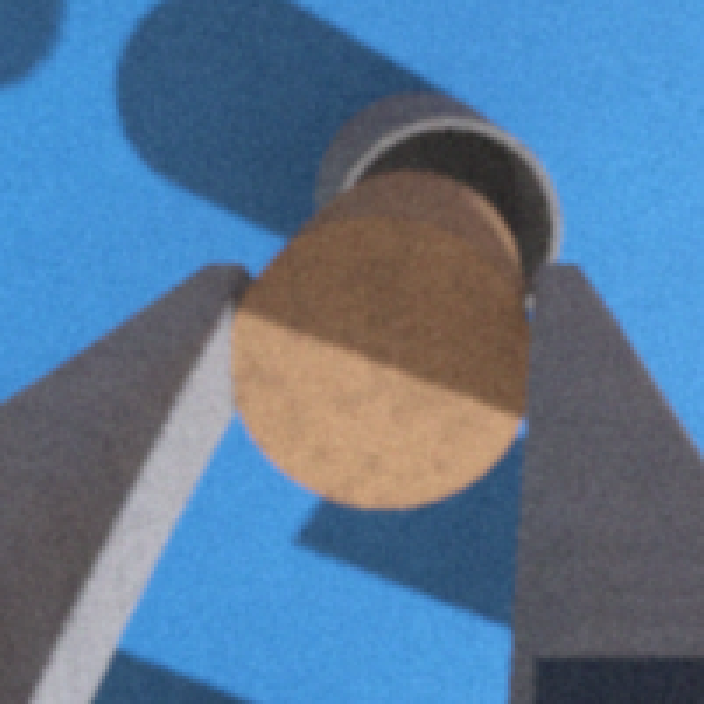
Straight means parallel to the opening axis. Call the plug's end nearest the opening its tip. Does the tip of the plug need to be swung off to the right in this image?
No.
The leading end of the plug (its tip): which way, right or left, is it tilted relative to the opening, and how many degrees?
Right, 12.0°
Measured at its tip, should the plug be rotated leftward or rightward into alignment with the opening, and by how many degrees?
Leftward, 12.0°
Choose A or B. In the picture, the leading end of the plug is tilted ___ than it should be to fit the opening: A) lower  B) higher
B
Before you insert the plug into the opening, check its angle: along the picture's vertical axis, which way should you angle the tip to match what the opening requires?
Down
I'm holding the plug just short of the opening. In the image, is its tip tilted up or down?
Up
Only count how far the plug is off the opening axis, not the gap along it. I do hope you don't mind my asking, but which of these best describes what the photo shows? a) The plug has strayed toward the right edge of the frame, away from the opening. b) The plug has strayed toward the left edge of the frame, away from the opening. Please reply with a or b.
b
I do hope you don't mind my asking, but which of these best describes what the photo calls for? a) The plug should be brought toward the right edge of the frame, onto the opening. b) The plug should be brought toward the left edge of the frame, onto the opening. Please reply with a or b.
a
